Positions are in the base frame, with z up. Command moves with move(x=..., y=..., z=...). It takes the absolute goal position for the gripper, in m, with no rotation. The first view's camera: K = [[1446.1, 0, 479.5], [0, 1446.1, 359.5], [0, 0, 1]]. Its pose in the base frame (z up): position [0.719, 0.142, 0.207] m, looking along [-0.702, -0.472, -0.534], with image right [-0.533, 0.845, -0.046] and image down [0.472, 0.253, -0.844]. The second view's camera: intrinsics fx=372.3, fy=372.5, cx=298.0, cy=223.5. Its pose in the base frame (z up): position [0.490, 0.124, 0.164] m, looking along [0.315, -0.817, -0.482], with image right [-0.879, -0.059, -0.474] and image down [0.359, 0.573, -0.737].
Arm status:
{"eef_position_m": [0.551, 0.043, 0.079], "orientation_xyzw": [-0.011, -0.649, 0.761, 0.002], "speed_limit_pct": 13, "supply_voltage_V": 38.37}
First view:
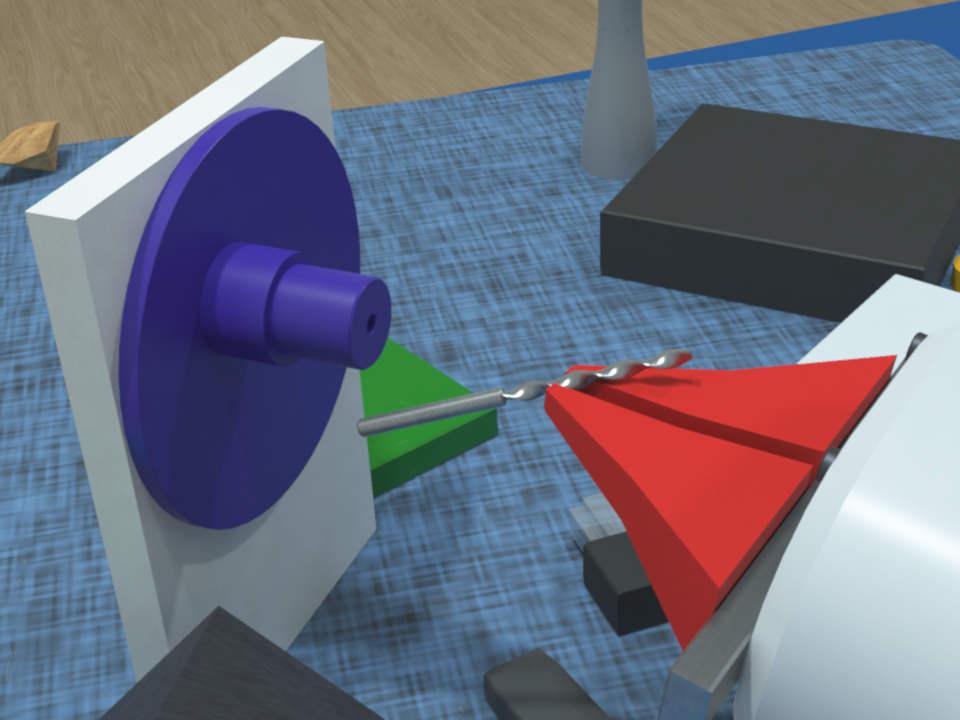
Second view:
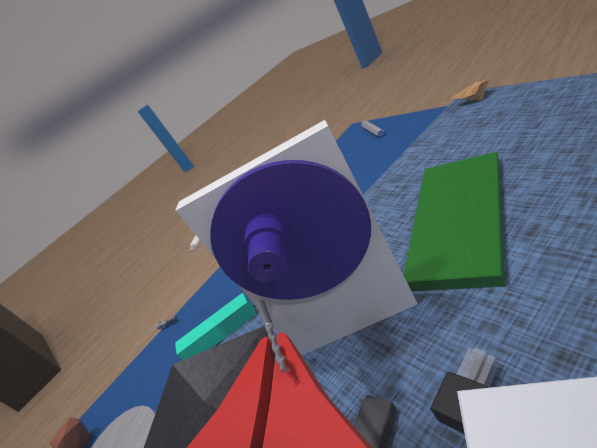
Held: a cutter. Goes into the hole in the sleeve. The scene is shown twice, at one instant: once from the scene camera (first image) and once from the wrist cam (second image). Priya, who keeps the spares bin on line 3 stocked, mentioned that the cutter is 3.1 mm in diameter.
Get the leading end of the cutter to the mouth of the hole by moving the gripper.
move(x=0.540, y=0.039, z=0.092)
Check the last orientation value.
[-0.011, -0.649, 0.761, 0.002]
